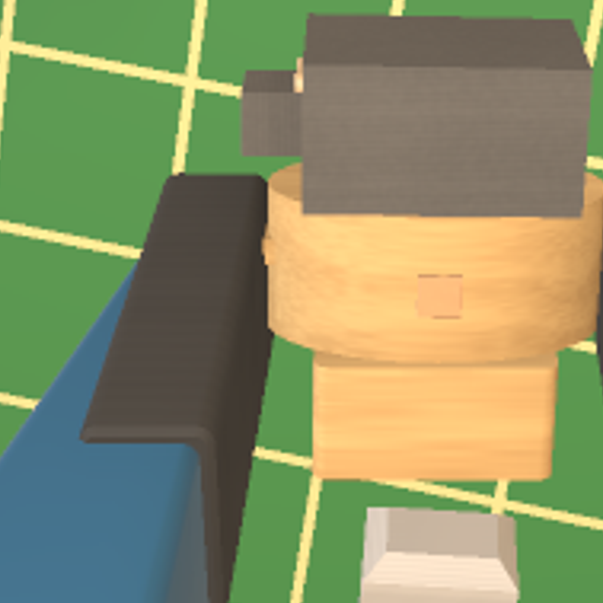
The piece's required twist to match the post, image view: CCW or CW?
CW
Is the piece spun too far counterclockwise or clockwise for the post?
Counterclockwise
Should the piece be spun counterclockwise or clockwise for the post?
Clockwise
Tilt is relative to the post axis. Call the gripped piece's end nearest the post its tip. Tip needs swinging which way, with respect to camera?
Away from the camera.
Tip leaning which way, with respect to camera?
Toward the camera.
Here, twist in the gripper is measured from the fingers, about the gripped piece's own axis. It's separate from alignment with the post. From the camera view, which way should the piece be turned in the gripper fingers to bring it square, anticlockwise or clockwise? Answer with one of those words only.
clockwise
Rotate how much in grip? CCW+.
-3°
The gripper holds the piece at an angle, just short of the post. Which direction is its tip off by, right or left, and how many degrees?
Right, 3 degrees
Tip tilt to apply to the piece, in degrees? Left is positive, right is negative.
+3°
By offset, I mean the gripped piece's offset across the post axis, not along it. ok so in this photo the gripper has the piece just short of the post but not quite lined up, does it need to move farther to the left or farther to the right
farther to the right
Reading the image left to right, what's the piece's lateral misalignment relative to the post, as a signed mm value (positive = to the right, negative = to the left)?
-2.3 mm
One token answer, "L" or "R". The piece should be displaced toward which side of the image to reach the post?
R
